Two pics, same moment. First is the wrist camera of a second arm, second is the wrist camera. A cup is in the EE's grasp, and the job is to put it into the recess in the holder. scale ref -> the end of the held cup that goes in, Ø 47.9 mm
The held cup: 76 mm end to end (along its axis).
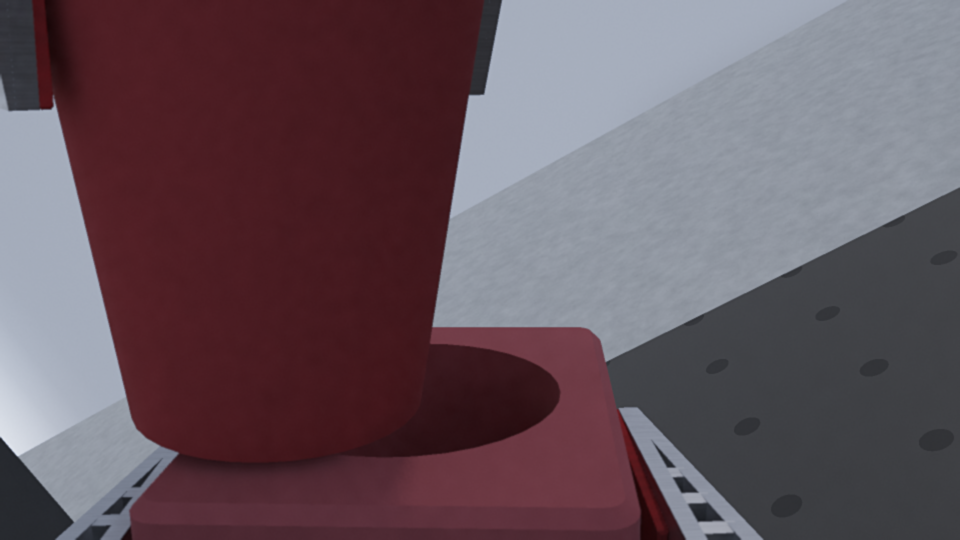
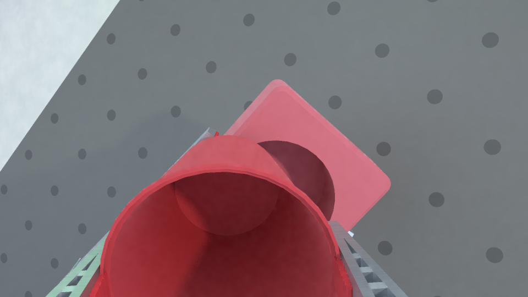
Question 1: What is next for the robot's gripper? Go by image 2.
Tilt the cup's back end 3 deg to the near side, pivoting on its tip. Move the cup 21.0 mm right and 7.4 mm to the far side. Then guide it straight in.
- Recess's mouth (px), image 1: (407, 391)
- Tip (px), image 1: (281, 396)
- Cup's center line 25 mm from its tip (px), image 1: (276, 254)
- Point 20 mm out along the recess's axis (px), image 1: (403, 283)
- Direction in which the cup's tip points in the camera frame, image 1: [-0.03, 0.96, 0.26]
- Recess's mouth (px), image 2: (274, 199)
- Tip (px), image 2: (227, 187)
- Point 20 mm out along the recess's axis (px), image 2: (277, 215)
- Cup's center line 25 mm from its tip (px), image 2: (226, 209)
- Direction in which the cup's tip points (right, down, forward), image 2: [-0.05, -0.28, 0.96]
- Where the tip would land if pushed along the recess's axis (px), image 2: (227, 185)
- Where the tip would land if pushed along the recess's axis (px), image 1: (282, 409)

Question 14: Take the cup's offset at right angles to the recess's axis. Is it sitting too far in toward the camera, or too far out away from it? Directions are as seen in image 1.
Too far in toward the camera

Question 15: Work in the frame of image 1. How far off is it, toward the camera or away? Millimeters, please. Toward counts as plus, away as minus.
+4.2 mm
